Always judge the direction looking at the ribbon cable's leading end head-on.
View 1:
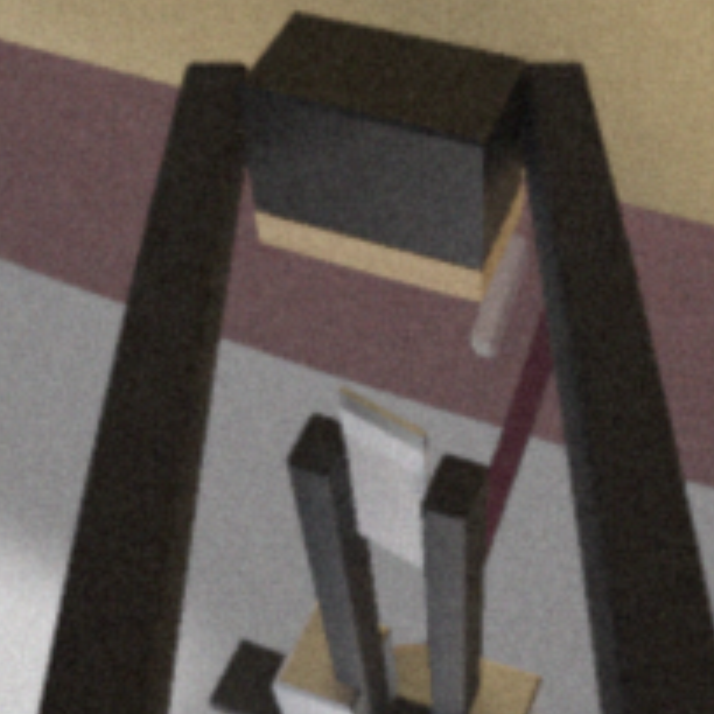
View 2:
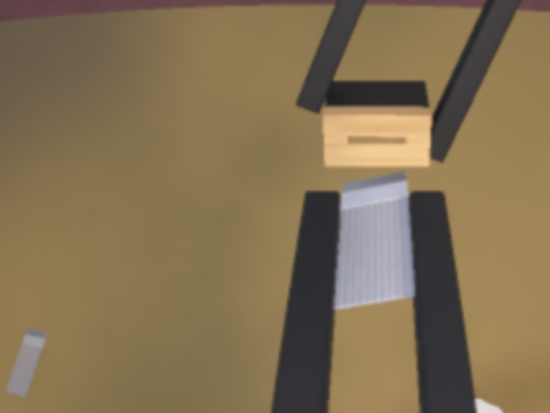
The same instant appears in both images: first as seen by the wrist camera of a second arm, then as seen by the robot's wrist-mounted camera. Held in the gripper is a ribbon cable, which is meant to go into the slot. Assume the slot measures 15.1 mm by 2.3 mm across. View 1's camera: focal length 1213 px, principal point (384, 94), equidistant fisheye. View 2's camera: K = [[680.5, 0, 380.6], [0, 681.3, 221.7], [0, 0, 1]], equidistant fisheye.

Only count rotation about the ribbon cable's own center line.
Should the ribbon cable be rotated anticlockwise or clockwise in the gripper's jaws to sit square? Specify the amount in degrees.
13.0° anticlockwise
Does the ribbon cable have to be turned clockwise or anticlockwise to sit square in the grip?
anticlockwise
